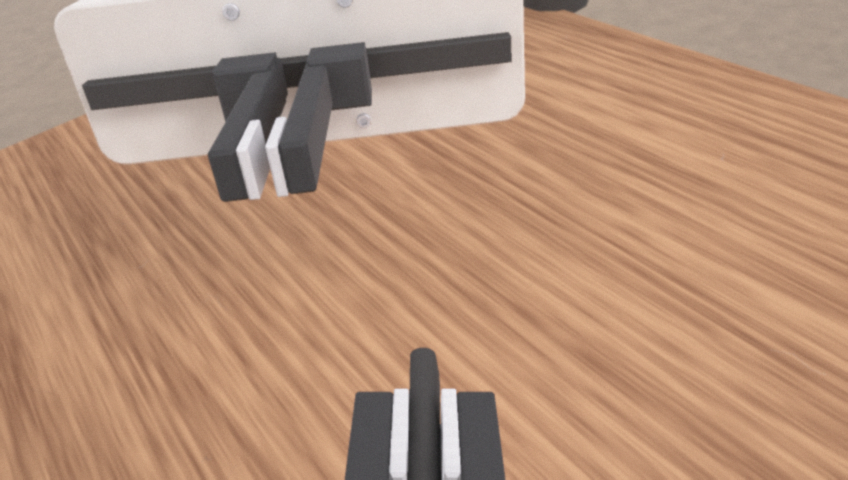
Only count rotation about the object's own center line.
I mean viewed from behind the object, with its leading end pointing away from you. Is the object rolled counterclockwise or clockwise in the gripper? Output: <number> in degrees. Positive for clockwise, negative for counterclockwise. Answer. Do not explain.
-8

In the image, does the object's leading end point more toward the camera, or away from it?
Away

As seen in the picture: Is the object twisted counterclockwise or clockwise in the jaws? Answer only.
Counterclockwise

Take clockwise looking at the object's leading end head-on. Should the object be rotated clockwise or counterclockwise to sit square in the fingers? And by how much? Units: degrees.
8° counterclockwise

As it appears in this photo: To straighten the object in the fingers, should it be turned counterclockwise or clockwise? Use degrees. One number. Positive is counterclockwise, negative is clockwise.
-8
